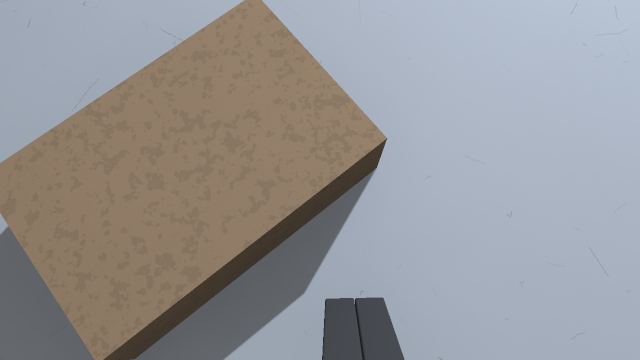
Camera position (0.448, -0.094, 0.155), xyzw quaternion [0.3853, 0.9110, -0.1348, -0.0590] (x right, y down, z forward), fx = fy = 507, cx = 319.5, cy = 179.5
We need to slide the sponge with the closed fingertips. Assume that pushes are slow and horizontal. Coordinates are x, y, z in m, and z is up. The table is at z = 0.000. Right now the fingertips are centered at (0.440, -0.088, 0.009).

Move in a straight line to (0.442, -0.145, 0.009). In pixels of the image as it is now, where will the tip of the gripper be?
(211, 195)

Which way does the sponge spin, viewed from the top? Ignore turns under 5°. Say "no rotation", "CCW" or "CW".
no rotation
